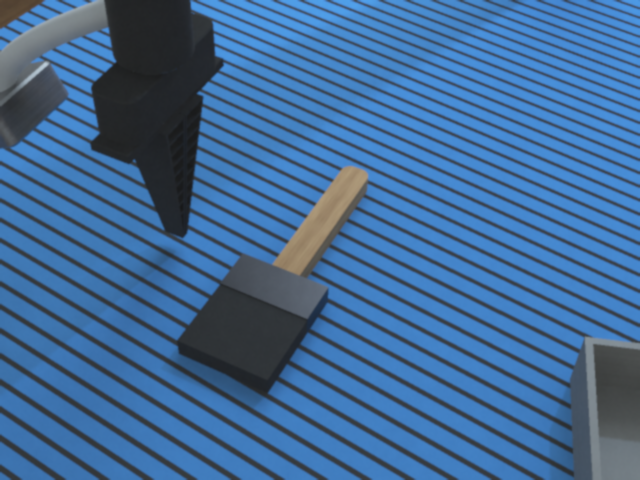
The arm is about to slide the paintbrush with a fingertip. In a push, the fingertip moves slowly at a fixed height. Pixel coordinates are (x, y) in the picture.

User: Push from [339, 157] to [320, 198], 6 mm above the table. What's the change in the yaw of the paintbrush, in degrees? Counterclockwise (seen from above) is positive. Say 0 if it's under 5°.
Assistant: 0
